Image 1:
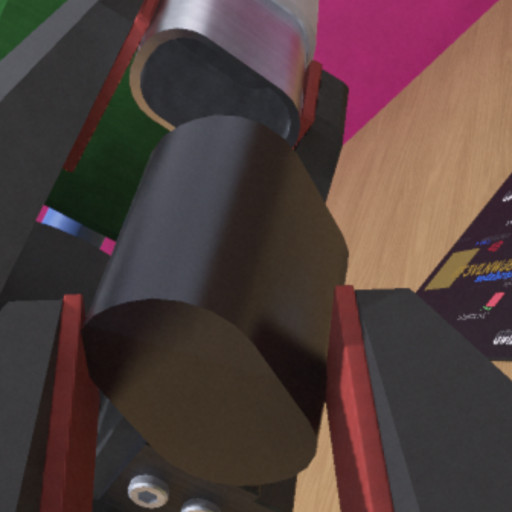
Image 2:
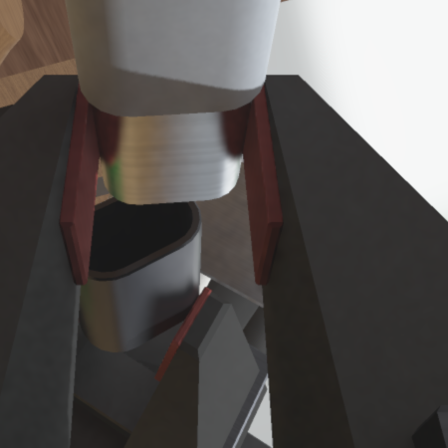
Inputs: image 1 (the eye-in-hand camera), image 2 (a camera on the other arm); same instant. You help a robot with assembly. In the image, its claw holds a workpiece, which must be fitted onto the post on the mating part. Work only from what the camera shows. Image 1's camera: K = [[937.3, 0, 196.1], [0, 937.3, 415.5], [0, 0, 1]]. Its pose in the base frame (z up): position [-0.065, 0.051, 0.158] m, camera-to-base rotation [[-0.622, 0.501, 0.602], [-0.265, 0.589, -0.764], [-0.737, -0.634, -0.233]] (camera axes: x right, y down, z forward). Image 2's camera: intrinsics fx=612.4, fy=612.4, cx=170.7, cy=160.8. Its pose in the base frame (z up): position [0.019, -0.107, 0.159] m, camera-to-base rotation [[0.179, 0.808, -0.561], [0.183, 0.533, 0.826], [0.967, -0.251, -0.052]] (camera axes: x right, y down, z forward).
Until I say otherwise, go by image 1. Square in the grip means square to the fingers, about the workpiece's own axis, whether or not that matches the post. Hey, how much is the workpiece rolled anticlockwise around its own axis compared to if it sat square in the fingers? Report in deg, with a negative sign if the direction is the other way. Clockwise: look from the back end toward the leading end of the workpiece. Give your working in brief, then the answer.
Across its leading end, its midline runs from (185, 239) to (322, 194)
Square in the fingers, that would run from (173, 209) to (329, 227)
So it's rolled about 29° anticlockwise
Answer: +29

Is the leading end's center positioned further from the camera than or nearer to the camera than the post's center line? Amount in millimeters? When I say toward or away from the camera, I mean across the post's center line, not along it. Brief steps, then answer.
Leading end at (250, 218), post at (215, 104)
Gap along the axis ≈ 14.7 mm
Pushed straight on, it lands at (261, 138)
Its miss has a component of 25.4 px further from the camera
Scale that way ≈ 9.24 px/mm
Offset = 25.4 / 9.24 = 2.7 mm
Answer: 2.7 mm further

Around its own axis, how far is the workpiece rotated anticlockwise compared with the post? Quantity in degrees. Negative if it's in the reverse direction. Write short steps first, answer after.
Across its leading end, its midline runs from (185, 239) to (322, 194)
Matched to the post, that would run from (209, 261) to (297, 168)
So it's rolled about 27° clockwise
Answer: -27

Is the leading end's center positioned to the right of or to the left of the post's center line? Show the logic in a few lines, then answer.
Leading end at (250, 218), post at (215, 104)
Gap along the axis ≈ 14.7 mm
Pushed straight on, it lands at (261, 138)
Its miss has a component of 51.6 px to the right
Scale that way ≈ 9.95 px/mm
Offset = 51.6 / 9.95 = 5.2 mm
Answer: right

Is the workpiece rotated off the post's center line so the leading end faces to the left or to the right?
right

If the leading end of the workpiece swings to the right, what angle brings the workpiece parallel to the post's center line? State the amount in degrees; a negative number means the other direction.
-4

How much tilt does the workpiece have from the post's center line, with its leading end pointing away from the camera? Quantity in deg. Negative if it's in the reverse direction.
-8

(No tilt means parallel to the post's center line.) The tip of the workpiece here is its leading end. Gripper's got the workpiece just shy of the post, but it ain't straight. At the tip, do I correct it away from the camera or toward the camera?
Away
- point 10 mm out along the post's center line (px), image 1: (204, 155)
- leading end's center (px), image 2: (131, 227)
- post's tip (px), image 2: (170, 169)
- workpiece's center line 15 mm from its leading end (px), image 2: (137, 281)
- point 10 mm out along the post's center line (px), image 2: (170, 207)
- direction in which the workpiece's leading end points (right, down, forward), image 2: [-0.02, -0.69, -0.72]
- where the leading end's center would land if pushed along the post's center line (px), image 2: (126, 173)
